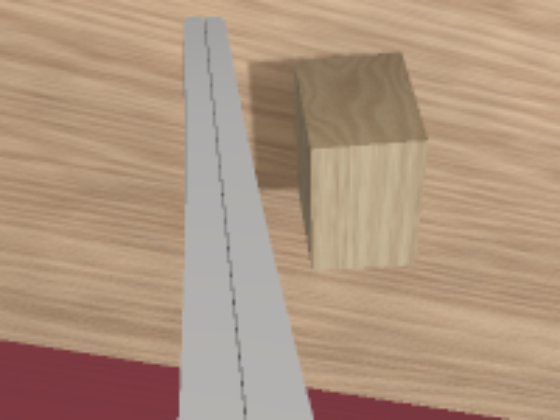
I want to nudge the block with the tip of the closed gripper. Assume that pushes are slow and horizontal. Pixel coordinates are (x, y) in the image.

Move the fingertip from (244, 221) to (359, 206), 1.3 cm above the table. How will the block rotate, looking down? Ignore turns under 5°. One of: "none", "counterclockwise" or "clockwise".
counterclockwise
